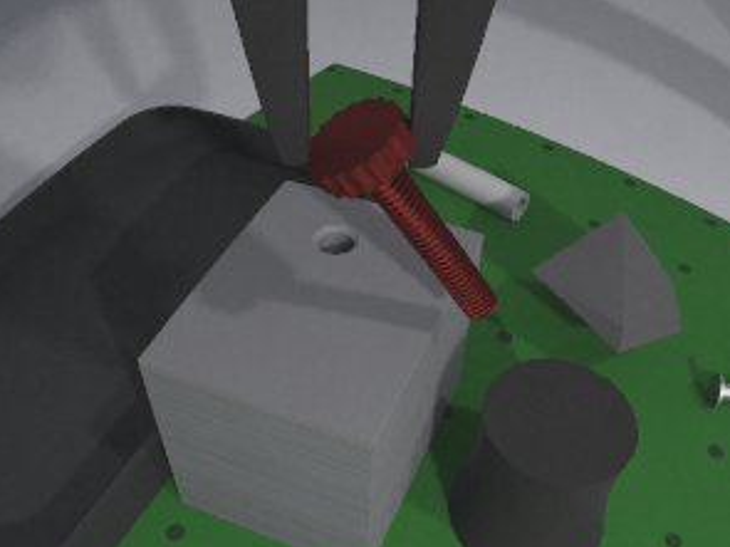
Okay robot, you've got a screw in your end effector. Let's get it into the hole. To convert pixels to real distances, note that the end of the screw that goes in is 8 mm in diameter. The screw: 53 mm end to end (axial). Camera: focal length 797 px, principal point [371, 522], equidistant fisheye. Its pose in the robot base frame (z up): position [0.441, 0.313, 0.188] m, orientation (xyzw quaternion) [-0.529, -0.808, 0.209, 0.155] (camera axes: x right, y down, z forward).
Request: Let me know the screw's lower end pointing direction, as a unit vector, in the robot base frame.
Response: [-0.30, 0.45, -0.84]

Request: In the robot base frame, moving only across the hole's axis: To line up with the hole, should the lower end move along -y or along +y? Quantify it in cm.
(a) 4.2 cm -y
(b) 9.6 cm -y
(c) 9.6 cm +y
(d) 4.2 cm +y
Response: a

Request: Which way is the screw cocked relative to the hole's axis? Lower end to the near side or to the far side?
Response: Far side

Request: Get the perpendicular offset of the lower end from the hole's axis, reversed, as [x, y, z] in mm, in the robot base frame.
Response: [-18.1, -42.4, 0.0]

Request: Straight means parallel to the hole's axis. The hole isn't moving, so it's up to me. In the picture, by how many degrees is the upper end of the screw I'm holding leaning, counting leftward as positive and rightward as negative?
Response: 31°

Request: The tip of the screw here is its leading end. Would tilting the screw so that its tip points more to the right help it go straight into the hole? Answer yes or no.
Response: no

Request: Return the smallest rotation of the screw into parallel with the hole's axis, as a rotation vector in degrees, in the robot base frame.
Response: [-27, -18, 0]

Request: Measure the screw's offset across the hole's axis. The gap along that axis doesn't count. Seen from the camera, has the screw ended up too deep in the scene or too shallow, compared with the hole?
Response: Too shallow

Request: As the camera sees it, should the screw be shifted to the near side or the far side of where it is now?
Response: the far side

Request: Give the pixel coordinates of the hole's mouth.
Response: [335, 239]

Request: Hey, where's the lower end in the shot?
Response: [481, 305]

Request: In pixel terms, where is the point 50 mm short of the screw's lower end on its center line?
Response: [360, 147]

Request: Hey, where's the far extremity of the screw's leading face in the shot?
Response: [480, 292]

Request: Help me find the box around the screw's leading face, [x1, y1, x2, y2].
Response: [465, 291, 497, 320]

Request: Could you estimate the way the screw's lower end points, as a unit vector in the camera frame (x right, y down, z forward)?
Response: [0.51, 0.35, 0.79]

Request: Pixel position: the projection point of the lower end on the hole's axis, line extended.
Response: [335, 206]

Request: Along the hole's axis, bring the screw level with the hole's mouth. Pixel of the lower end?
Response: [475, 338]
